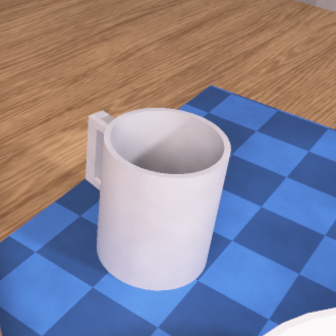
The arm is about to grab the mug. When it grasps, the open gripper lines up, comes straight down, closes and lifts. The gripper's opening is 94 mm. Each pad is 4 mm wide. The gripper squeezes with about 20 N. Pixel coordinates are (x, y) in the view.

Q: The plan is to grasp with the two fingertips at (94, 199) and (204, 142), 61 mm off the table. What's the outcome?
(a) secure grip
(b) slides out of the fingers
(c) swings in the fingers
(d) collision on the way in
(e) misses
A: a
